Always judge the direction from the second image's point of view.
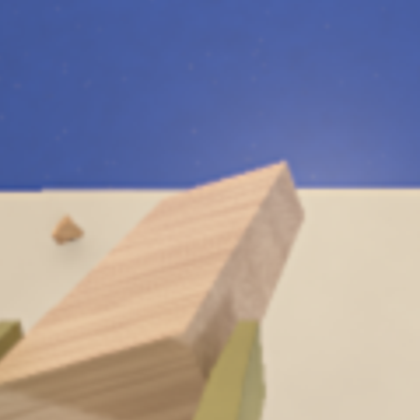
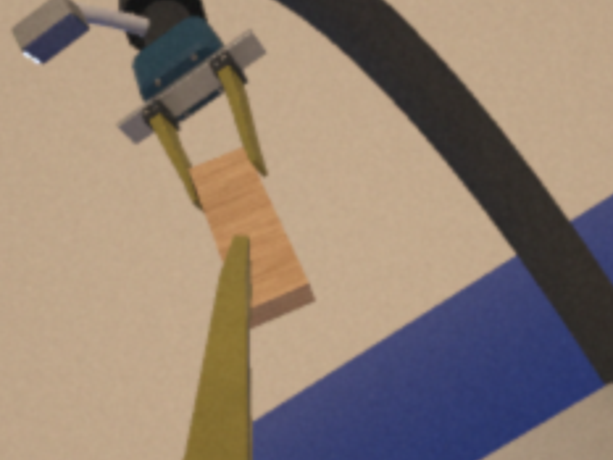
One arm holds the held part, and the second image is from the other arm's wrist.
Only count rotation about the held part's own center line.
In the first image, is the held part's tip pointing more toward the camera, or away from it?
Away
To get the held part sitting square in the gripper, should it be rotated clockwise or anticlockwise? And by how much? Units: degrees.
Anticlockwise, 15.9 degrees
